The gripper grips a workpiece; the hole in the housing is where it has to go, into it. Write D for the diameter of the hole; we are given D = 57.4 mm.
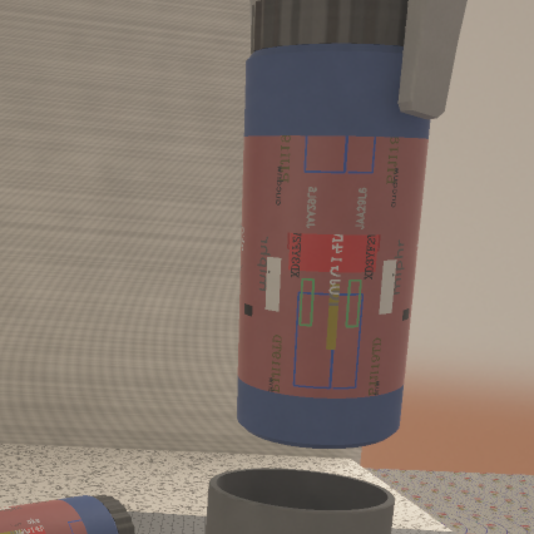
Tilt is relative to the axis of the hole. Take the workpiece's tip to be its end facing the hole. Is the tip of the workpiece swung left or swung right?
It's swung right.
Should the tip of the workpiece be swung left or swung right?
It should be swung left.
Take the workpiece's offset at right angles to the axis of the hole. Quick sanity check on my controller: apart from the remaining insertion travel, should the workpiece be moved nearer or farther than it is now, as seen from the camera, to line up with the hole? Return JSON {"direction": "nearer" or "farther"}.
{"direction": "nearer"}
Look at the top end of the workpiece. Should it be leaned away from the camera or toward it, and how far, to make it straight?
Away from the camera, 9 degrees
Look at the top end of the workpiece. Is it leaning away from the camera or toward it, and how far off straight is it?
Toward the camera, 9 degrees
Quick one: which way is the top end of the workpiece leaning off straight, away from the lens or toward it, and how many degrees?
Toward the lens, 9°
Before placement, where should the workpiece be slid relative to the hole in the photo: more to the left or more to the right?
It should be slid more to the left.
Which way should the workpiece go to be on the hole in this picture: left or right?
left
